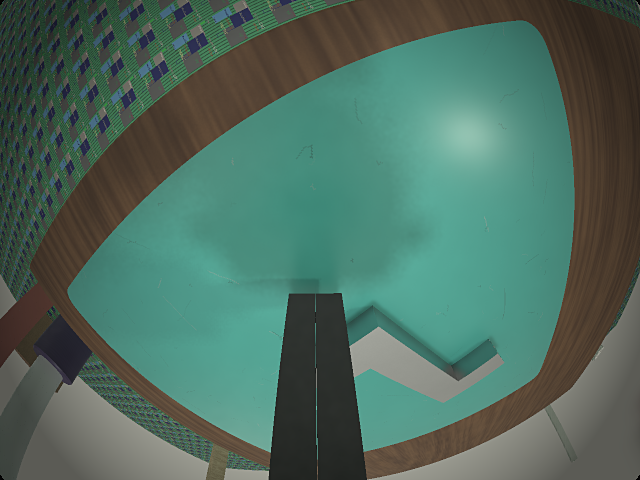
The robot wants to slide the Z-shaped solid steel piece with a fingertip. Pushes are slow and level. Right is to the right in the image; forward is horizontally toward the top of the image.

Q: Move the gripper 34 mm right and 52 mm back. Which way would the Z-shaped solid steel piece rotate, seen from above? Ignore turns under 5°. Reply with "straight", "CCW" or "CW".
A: CCW

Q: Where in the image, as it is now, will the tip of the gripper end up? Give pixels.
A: (370, 363)

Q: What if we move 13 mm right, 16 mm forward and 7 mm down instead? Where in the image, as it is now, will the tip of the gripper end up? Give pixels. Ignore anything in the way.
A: (343, 268)

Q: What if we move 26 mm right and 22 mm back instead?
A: (362, 333)

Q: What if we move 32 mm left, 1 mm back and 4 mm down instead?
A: (252, 300)
